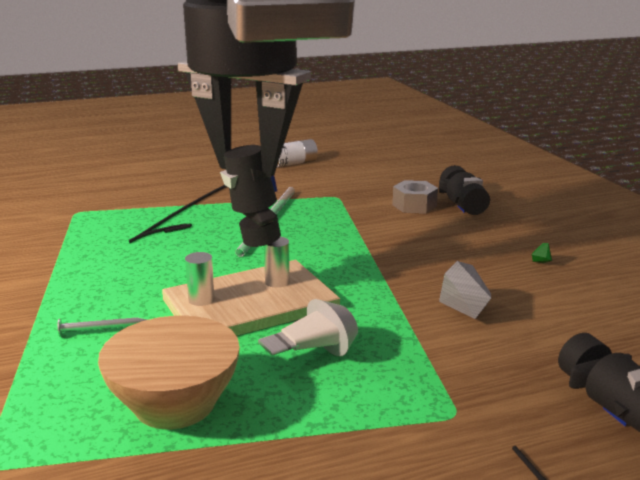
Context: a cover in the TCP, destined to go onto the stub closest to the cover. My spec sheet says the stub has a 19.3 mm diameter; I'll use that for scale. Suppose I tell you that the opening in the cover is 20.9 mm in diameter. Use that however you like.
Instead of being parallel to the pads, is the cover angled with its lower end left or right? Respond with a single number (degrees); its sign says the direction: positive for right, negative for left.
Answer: +8
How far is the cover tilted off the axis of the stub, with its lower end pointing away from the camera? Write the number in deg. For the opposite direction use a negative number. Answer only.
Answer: 0
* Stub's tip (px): (276, 241)
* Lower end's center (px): (262, 238)
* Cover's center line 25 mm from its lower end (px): (255, 207)
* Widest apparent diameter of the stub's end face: 26 px
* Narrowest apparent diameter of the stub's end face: 10 px
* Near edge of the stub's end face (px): (276, 246)
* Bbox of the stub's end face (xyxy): [263, 236, 289, 246]
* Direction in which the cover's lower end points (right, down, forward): [0.16, 0.89, 0.42]
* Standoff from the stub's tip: 3.3 mm
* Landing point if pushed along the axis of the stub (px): (262, 242)
